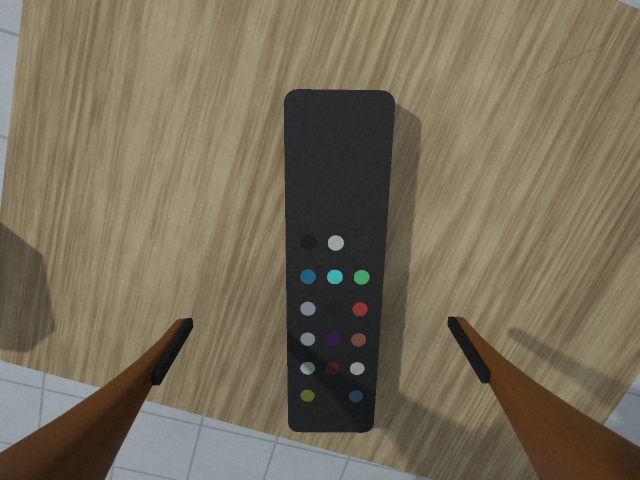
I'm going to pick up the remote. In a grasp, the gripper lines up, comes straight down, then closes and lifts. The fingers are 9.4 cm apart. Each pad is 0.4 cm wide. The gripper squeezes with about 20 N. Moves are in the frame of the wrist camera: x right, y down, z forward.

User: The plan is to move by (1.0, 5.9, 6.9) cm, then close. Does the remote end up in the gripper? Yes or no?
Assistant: Yes

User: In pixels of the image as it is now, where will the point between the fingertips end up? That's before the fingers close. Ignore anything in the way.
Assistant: (337, 405)
